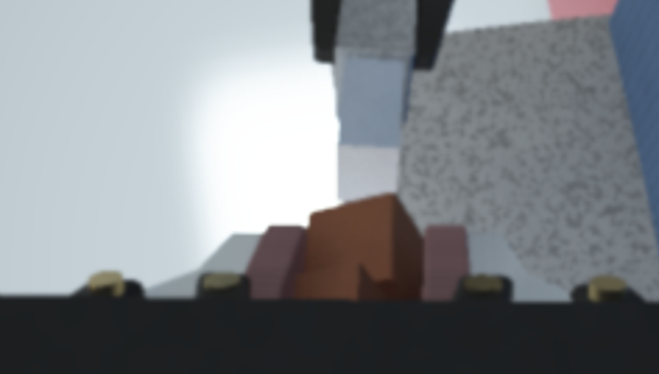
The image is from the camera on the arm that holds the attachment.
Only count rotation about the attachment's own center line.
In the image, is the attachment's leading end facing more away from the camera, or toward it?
away

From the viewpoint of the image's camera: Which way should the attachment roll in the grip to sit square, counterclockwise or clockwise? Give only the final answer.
clockwise

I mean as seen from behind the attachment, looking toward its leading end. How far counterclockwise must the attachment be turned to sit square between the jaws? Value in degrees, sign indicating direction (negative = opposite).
-20.5
